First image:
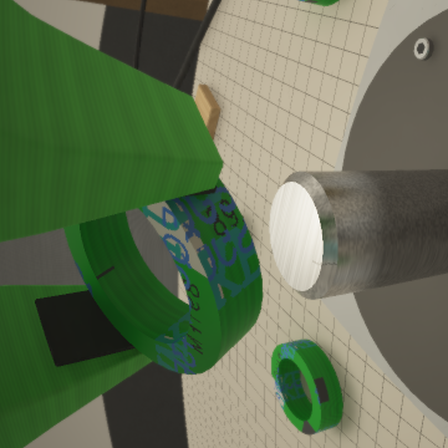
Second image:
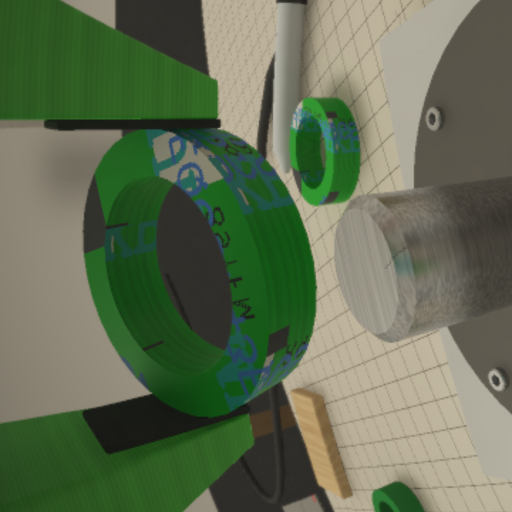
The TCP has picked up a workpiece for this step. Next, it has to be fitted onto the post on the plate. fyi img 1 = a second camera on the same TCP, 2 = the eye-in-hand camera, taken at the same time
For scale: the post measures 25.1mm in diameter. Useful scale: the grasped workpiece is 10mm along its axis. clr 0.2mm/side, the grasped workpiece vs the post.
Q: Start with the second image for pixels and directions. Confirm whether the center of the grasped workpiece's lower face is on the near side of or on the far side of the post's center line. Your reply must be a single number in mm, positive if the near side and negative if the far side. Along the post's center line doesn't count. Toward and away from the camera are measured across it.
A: 5
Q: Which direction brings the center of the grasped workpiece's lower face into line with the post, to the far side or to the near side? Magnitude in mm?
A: Far side, 5 mm
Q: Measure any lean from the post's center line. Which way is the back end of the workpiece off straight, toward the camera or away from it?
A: Toward the camera, by 29°.
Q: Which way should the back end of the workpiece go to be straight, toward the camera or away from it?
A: Away from the camera, by 29°.
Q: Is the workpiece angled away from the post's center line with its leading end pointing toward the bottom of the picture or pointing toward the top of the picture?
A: Up
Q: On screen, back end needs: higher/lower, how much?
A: Higher, 6°
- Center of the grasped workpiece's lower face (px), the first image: (174, 238)
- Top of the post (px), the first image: (294, 236)
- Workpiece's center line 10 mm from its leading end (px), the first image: (130, 267)
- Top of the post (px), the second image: (363, 271)
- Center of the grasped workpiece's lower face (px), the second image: (213, 262)
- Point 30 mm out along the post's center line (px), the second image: (192, 304)
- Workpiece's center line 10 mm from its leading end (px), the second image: (163, 277)
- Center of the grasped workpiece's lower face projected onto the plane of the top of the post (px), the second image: (369, 237)
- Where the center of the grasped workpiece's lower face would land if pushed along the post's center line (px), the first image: (311, 229)
